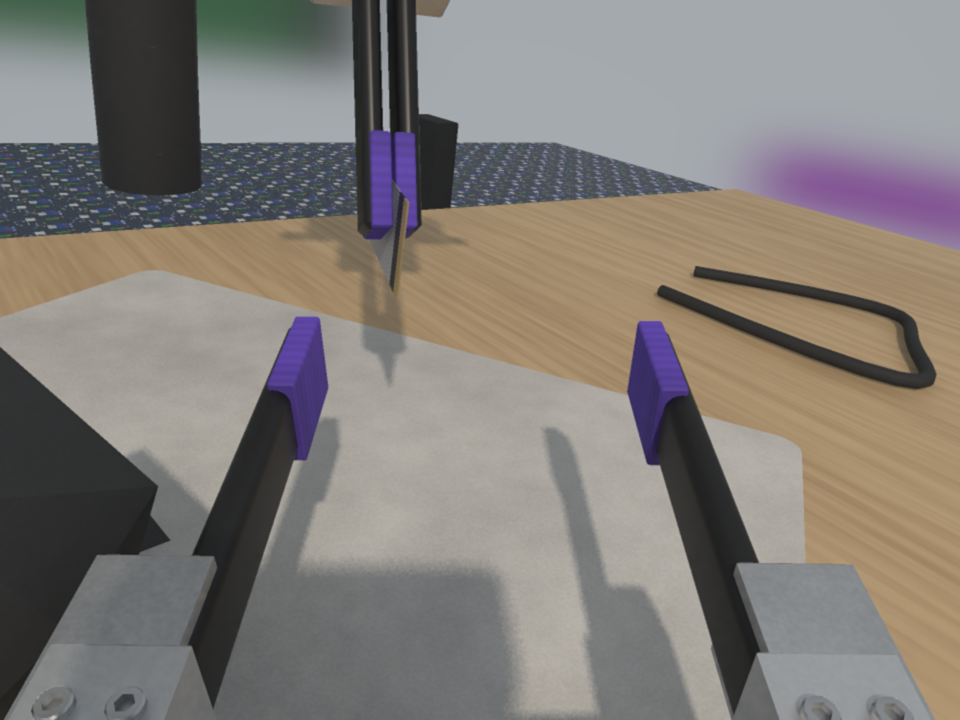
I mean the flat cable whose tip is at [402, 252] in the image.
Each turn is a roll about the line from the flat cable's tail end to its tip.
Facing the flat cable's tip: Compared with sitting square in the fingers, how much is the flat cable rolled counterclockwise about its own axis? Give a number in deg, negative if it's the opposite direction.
-3.0
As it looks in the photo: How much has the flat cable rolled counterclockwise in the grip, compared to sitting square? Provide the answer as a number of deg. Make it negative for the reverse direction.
-3.0
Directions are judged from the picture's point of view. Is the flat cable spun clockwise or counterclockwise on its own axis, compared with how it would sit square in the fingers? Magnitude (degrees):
Clockwise, 3.0 degrees
